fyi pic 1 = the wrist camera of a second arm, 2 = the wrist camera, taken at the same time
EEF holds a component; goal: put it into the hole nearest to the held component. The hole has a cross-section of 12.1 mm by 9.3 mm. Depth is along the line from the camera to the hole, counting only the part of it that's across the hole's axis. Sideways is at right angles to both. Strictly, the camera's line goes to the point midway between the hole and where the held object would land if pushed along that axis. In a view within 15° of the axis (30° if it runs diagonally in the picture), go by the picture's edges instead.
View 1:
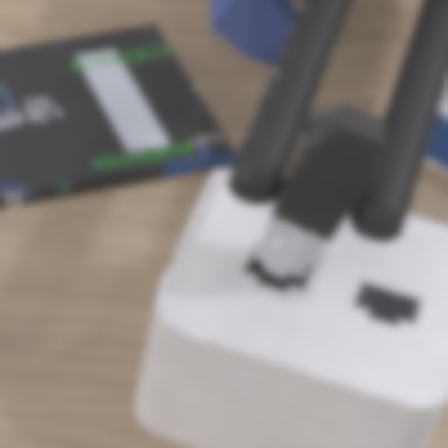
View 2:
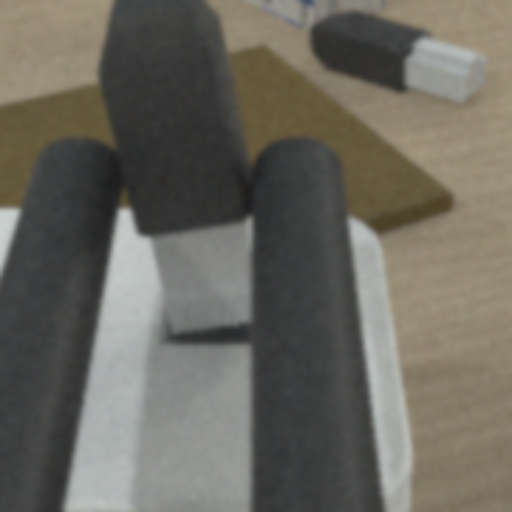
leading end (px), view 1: x=279, y=257
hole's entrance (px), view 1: x=278, y=268
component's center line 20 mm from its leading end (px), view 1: x=315, y=197
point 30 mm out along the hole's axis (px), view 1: x=308, y=168
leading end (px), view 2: x=220, y=310
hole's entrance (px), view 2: x=216, y=322
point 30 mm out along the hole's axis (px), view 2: x=214, y=105
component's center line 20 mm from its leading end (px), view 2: x=188, y=169
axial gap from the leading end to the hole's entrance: 2.4 mm
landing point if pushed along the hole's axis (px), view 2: x=220, y=326
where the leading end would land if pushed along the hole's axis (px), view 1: x=277, y=265
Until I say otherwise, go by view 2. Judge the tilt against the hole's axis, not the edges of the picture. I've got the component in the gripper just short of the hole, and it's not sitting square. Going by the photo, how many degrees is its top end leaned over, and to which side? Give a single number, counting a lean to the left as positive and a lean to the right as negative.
10.5°
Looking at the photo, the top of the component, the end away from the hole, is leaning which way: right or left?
left
